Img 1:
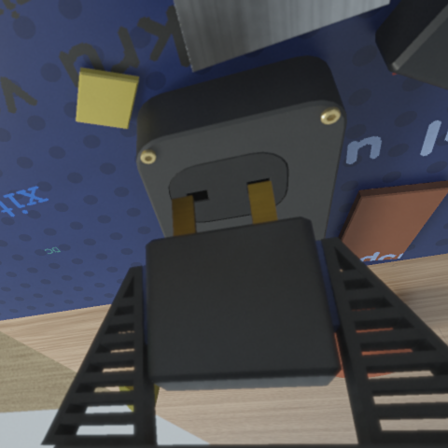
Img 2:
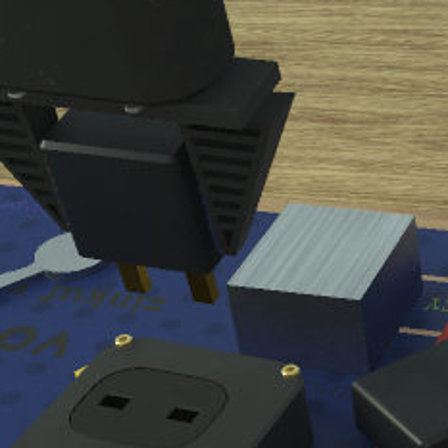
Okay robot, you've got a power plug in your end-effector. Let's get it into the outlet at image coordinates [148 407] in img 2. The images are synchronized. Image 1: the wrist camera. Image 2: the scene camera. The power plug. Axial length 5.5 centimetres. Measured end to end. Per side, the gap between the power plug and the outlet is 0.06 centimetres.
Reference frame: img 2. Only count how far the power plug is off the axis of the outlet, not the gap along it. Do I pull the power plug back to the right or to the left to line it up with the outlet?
left
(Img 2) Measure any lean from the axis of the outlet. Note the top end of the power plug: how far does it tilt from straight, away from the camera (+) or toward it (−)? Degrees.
-5°
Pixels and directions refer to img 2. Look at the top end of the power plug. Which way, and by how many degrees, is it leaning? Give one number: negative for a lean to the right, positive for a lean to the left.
+4°
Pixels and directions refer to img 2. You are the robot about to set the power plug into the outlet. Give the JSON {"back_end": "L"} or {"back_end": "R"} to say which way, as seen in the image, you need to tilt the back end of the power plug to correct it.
{"back_end": "R"}
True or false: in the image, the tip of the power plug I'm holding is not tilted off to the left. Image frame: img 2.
True
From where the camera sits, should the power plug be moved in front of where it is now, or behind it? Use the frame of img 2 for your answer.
in front
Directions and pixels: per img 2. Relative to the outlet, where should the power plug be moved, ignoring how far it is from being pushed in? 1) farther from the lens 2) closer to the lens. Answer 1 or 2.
2
